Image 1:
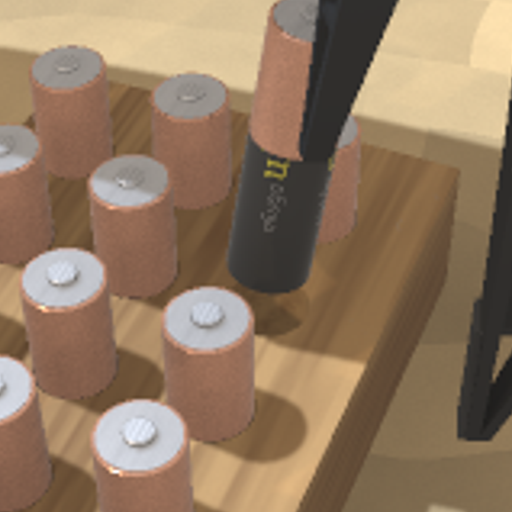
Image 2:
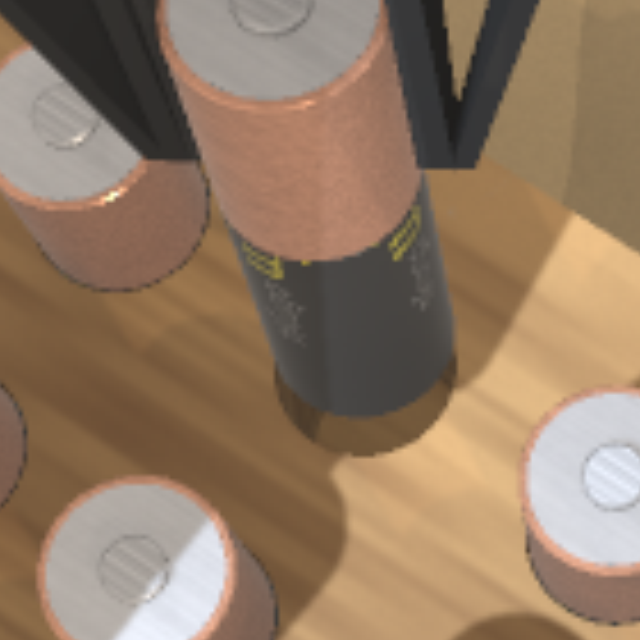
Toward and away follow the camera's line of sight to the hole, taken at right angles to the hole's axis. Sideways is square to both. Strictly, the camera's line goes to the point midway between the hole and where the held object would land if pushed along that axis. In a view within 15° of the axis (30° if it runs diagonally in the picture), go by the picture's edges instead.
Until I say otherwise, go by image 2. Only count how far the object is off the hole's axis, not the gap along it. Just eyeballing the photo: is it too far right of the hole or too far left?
It's too far right.
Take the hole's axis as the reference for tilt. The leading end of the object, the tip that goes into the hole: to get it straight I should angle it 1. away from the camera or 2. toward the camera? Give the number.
1
